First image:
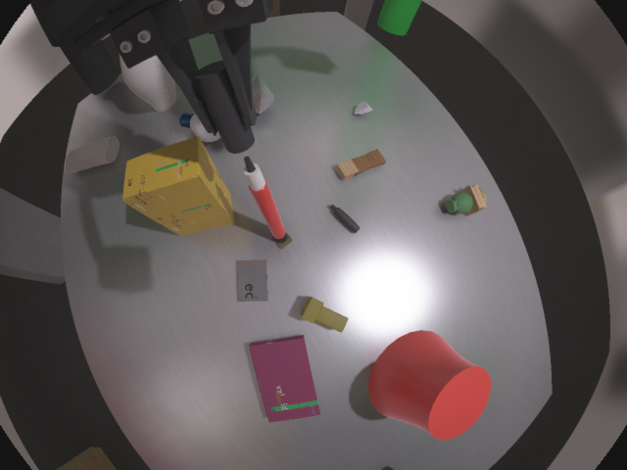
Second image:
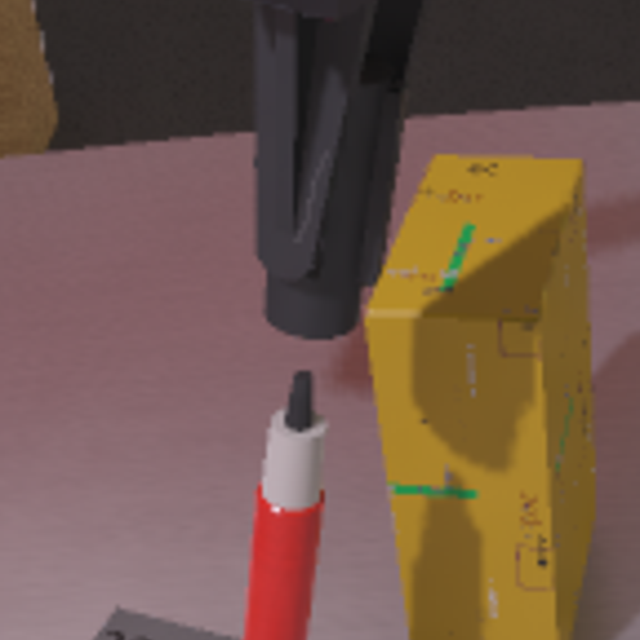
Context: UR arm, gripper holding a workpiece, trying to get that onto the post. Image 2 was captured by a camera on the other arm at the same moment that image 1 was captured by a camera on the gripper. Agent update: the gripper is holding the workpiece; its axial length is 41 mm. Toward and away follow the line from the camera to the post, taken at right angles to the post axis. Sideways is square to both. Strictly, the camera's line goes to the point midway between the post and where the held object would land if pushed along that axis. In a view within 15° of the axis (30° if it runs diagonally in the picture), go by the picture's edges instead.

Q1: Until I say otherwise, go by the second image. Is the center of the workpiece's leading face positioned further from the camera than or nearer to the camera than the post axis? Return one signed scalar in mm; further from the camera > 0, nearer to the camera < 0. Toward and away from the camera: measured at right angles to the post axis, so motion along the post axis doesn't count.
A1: 0.0
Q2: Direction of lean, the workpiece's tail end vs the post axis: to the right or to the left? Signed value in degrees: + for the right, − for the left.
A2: 0
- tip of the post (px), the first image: (246, 158)
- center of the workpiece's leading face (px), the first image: (240, 143)
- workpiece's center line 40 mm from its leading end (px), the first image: (212, 70)
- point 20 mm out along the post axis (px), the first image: (234, 129)
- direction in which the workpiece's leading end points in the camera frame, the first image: [0.05, 0.41, 0.91]
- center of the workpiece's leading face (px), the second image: (311, 315)
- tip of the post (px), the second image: (304, 374)
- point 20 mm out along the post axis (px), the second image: (317, 262)
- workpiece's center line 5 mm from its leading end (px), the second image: (314, 287)
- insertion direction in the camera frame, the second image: [-0.15, 0.81, 0.57]
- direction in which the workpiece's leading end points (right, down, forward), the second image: [-0.15, 0.81, 0.57]
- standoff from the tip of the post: 10.8 mm
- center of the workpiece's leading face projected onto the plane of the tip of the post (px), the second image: (304, 374)
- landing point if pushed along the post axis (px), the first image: (246, 158)
